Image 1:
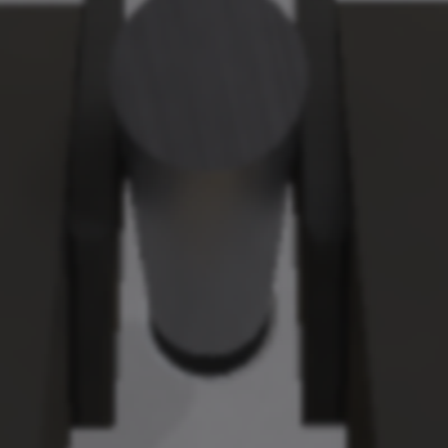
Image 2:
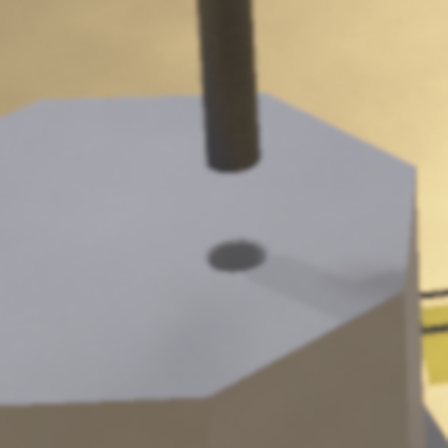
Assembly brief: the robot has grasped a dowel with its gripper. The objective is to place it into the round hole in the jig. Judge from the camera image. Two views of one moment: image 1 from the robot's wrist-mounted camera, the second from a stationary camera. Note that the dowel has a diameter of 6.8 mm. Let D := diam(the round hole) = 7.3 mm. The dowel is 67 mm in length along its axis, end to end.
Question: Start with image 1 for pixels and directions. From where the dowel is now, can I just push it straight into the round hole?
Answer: Yes. It's lined up and straight, so push it straight in.
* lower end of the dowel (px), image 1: (209, 290)
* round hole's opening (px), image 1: (209, 313)
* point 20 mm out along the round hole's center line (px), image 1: (209, 275)
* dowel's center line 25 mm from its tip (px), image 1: (209, 230)
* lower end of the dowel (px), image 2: (233, 160)
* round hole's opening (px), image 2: (237, 255)
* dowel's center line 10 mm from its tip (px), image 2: (229, 87)
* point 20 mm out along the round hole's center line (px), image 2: (230, 112)
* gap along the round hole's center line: 13.4 mm
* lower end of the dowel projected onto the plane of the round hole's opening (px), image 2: (238, 255)
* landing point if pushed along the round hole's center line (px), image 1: (209, 315)
